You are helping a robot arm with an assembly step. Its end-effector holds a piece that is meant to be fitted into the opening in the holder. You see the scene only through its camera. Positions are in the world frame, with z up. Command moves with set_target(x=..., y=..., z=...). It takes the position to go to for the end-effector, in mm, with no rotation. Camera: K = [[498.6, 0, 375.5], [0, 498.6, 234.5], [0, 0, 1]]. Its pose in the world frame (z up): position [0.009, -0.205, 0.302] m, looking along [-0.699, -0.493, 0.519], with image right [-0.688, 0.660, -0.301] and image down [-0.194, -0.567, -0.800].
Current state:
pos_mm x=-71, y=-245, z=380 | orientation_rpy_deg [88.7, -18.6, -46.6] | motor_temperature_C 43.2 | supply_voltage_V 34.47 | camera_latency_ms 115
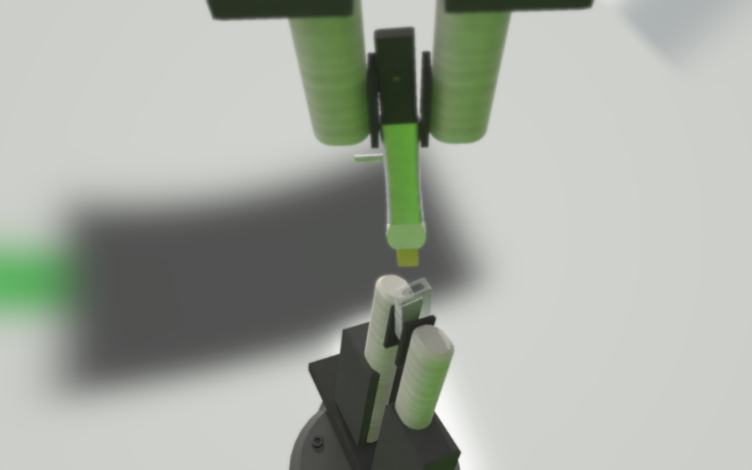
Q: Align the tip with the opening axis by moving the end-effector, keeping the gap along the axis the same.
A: set_target(x=-69, y=-245, z=372)
